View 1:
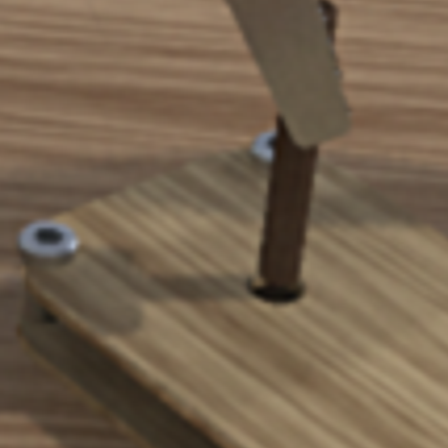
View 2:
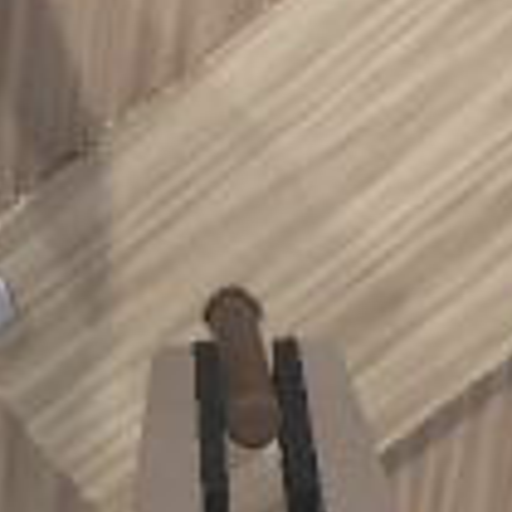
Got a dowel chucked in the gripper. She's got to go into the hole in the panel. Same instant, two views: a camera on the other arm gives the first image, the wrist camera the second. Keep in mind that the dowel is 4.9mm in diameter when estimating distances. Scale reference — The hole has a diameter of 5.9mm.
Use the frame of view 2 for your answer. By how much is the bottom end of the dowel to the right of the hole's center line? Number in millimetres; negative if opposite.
0.0

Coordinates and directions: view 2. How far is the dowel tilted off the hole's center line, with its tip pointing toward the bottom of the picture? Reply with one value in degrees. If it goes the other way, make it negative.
0

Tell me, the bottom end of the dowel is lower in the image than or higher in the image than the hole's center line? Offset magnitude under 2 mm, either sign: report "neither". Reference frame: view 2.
neither
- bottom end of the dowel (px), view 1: x=278, y=277
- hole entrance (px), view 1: x=276, y=286
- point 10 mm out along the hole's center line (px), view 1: x=286, y=213
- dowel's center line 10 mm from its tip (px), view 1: x=288, y=204
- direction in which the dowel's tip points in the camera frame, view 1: [-0.01, 0.77, 0.64]
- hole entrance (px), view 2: x=232, y=317
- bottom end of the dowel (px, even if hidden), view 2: x=233, y=319
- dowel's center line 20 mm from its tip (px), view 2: x=243, y=372
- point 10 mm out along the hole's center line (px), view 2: x=238, y=341
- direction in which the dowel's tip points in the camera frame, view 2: [-0.10, -0.15, 0.98]
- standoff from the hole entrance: 1.2 mm
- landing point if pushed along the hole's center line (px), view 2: x=232, y=316
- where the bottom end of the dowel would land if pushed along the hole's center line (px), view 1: x=276, y=286
